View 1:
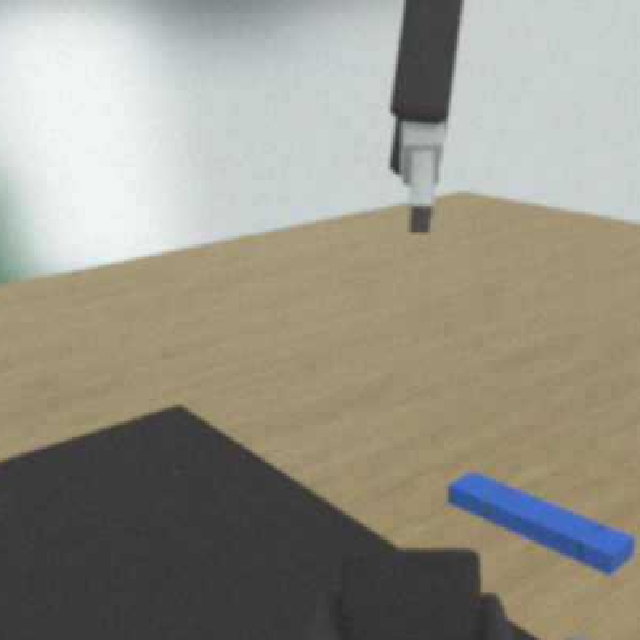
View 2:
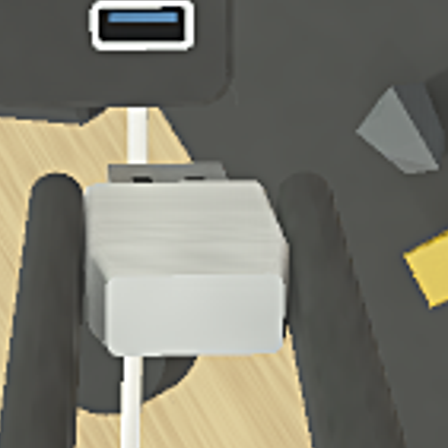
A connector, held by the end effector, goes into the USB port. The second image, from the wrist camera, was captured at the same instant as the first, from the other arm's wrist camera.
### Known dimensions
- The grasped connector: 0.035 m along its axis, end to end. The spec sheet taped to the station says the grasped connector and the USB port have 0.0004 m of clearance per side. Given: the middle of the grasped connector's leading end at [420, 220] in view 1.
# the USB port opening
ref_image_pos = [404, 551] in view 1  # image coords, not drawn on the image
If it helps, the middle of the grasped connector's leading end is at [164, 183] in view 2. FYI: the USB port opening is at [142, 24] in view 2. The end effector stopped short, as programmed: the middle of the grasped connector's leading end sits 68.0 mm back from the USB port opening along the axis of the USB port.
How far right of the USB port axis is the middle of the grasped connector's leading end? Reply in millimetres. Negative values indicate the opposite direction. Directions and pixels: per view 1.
3.2
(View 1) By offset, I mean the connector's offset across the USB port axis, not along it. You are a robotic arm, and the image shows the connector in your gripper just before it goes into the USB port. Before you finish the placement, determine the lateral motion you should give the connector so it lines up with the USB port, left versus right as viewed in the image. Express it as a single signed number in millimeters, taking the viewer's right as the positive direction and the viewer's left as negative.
-3.2 mm
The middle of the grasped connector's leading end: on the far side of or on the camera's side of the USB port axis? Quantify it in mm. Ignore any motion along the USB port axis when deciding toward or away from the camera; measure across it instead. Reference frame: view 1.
far side, 0.9 mm
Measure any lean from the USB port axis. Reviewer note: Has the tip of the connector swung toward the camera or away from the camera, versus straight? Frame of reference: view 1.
The tip has swung 2.1° toward the camera.
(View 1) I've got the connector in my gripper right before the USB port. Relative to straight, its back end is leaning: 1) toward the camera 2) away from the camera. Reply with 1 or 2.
2
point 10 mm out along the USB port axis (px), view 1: [404, 500]
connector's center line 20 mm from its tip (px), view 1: [421, 130]
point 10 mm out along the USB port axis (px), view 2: [144, 38]
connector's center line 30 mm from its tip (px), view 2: [189, 291]
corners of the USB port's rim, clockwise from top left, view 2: [98, 7], [186, 6], [186, 41], [99, 42]
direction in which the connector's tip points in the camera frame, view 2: [0.00, -0.15, 0.99]
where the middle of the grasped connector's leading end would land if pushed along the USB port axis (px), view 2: [148, 46]
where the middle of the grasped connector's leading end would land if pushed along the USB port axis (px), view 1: [421, 551]
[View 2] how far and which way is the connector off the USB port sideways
0.9 mm right
